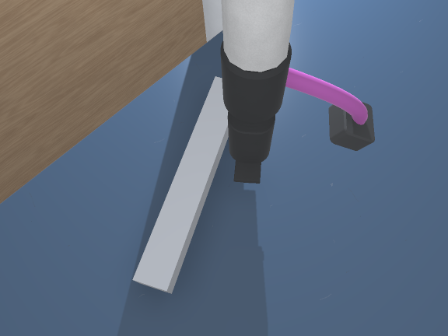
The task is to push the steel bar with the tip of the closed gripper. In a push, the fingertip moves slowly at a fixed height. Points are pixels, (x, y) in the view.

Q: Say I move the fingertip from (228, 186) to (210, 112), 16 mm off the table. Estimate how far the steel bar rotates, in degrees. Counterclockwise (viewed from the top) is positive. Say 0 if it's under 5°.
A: 13
